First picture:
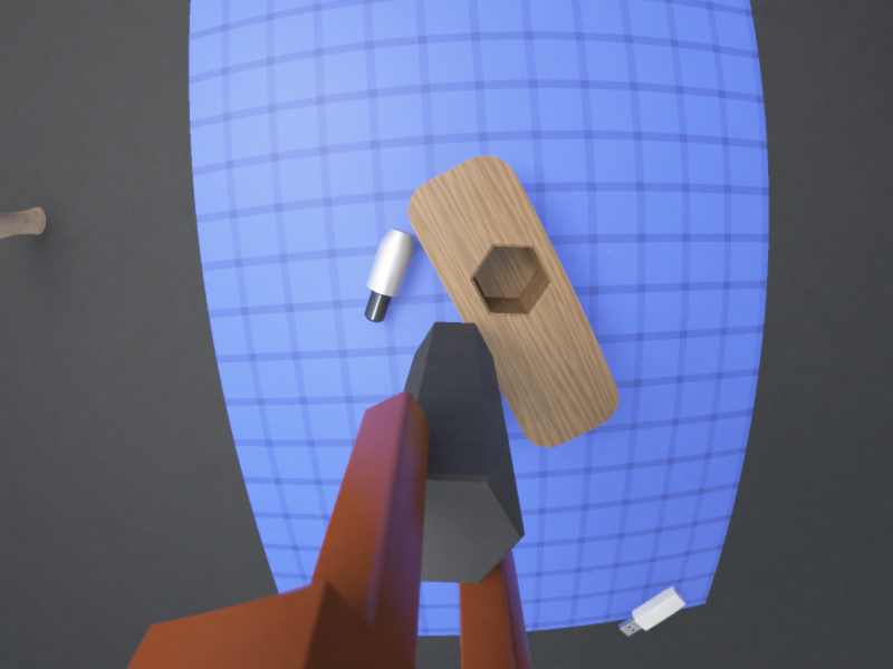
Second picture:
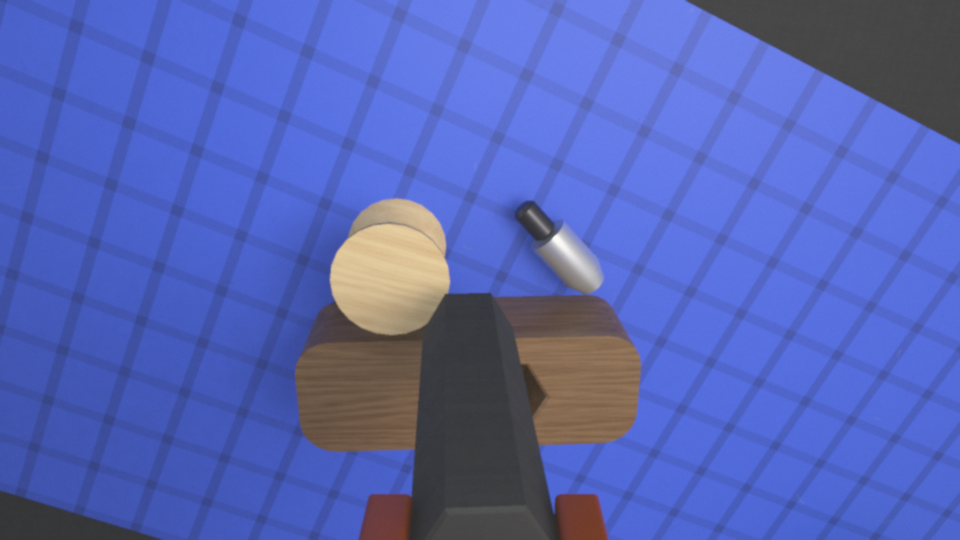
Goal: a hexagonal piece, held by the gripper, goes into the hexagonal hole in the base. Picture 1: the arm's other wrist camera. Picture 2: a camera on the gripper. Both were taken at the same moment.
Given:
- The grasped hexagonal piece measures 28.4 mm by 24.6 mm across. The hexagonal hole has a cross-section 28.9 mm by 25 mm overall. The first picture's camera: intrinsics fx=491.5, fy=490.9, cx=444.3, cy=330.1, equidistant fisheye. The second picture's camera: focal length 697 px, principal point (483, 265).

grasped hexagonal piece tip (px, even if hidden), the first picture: (453, 354)
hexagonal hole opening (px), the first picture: (511, 281)
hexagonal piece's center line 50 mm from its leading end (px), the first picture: (450, 411)
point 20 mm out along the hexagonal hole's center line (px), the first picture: (518, 290)
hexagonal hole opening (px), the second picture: (505, 398)
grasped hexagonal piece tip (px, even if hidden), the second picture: (468, 328)
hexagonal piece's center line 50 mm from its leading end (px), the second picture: (474, 411)
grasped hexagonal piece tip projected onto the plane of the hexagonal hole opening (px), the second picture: (467, 317)
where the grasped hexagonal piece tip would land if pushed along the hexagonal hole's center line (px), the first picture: (454, 348)

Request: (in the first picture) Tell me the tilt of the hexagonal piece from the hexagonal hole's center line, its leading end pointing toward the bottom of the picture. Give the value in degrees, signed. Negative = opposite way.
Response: 0

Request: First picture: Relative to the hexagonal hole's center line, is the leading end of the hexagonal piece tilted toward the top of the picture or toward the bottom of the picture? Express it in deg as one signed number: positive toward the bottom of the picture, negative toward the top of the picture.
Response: 0

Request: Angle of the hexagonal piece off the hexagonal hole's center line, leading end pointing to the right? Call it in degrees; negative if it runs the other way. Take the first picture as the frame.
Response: 0

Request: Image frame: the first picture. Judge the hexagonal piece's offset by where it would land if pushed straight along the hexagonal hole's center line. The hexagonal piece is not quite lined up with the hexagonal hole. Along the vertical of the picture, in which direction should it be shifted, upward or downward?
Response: Upward
